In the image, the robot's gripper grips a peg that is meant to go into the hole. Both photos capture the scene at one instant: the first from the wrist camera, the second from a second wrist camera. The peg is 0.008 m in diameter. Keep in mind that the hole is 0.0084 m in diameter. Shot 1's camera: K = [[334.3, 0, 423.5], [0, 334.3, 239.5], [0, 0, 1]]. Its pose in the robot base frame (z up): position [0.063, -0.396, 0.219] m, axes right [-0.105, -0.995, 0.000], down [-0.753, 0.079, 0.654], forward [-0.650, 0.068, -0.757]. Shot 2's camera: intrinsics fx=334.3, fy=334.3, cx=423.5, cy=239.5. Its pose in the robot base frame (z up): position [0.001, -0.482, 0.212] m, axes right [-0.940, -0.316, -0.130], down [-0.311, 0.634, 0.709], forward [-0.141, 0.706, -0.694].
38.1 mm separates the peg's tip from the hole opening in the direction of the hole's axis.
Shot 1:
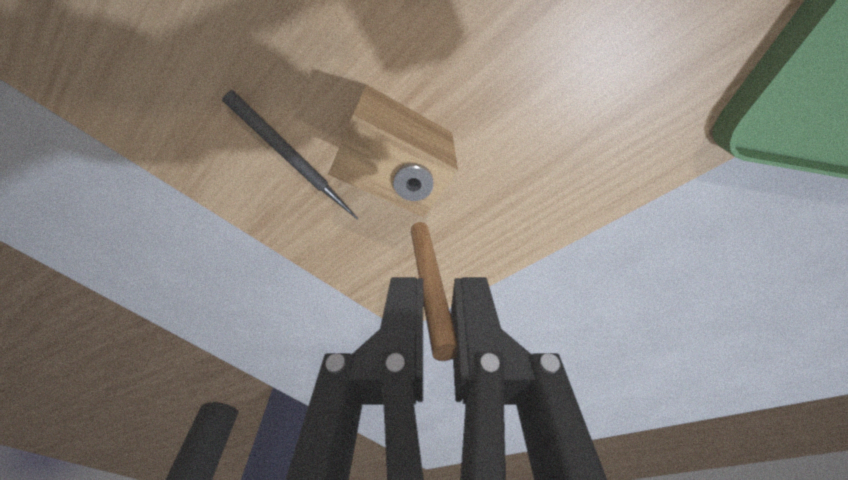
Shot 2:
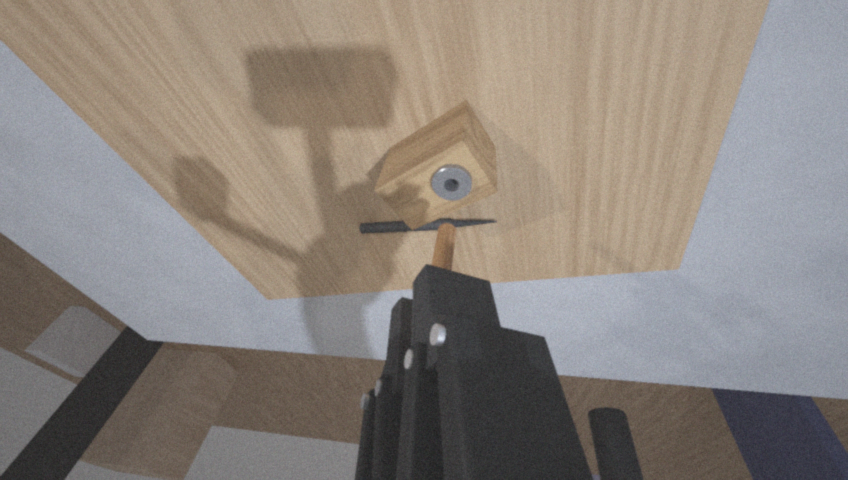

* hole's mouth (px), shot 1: [413, 184]
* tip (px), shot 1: [419, 229]
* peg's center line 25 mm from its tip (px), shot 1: [427, 267]
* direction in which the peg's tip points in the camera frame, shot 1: [-0.13, -0.59, 0.80]
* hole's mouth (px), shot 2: [451, 185]
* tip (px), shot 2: [447, 230]
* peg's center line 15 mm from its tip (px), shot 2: [443, 252]
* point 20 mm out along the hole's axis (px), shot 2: [448, 210]
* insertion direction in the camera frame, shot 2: [0.13, -0.71, 0.69]
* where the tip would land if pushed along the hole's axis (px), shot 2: [453, 179]
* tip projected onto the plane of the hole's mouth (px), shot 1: [420, 183]
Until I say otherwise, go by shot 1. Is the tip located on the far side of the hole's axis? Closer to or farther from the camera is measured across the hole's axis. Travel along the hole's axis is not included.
no
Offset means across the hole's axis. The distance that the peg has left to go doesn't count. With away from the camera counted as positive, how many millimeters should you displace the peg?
1.0 mm
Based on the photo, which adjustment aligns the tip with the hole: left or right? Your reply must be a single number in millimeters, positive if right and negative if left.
-3.5
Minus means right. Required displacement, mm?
3.5 mm
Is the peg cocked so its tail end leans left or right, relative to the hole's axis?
right
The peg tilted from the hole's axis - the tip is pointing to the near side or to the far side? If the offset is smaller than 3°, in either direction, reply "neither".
far side
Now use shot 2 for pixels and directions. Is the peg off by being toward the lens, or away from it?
Toward the lens, 3.5 mm.
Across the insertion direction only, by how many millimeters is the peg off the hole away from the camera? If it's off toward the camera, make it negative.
-3.5 mm
